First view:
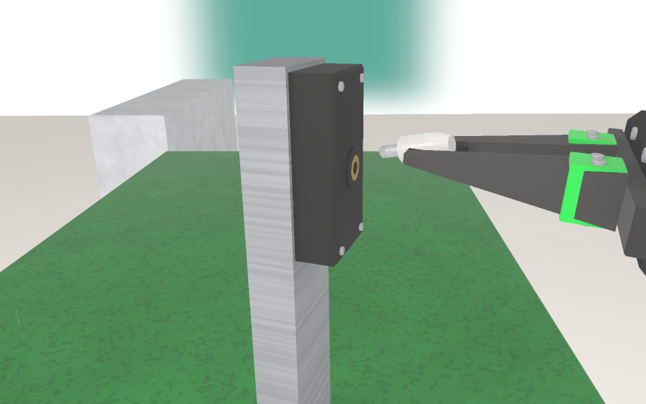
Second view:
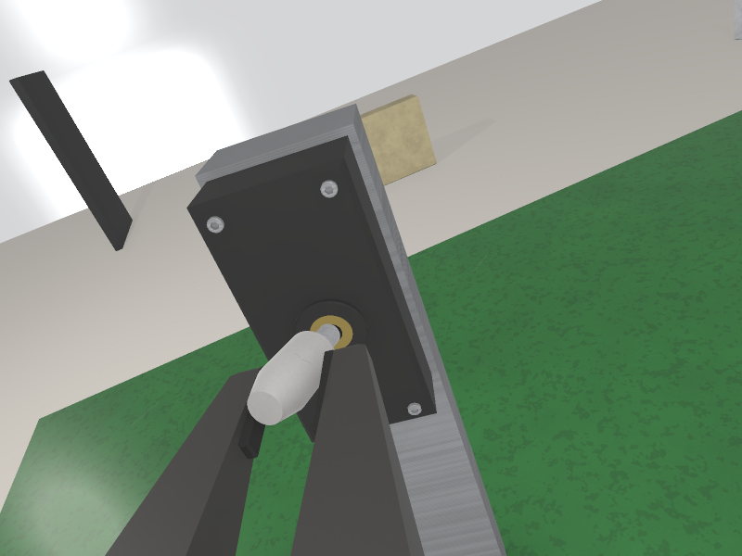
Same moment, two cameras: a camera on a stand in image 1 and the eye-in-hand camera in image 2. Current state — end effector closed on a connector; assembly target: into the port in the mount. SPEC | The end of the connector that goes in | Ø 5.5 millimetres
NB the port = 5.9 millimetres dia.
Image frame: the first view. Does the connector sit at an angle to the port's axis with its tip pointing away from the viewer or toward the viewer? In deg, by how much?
away, 18 deg
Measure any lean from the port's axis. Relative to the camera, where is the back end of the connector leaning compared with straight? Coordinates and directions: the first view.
Toward the camera
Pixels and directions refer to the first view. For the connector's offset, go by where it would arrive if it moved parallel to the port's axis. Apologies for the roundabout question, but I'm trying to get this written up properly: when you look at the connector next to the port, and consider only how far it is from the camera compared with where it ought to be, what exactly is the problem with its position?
It's too far from the camera
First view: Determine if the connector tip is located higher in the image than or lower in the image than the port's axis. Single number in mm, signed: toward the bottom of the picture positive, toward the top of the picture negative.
-7.9
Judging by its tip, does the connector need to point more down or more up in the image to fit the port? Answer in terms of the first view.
up
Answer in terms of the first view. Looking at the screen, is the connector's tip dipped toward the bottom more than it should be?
Yes
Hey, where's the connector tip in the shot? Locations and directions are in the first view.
[381, 152]
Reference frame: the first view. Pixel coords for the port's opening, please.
[355, 167]
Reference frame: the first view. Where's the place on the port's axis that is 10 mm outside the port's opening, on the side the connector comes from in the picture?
[377, 169]
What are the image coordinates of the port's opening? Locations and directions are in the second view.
[331, 333]
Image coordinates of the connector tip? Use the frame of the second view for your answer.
[330, 332]
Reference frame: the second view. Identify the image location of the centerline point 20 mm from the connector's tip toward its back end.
[294, 373]
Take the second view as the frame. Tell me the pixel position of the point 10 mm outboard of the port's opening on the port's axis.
[328, 356]
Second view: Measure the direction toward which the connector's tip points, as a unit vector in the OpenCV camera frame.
[0.31, -0.35, 0.88]
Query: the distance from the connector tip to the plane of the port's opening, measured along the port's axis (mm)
10.9 mm
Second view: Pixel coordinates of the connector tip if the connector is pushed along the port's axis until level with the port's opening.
[333, 308]
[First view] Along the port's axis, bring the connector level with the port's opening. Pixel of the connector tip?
[357, 150]
